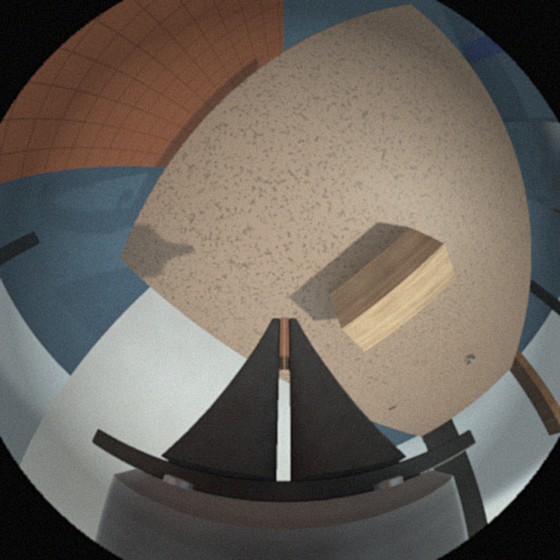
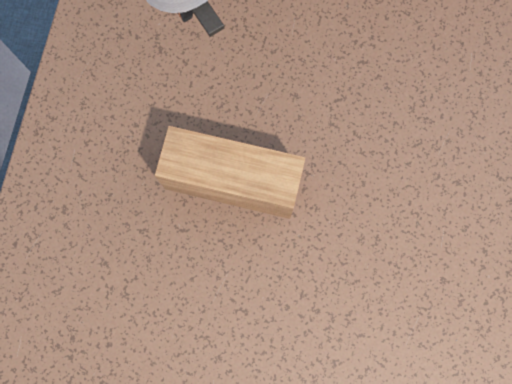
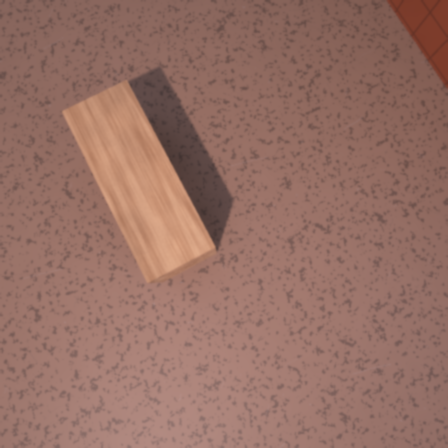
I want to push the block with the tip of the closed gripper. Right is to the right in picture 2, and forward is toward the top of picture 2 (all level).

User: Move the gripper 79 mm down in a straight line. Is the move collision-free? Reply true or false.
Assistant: true
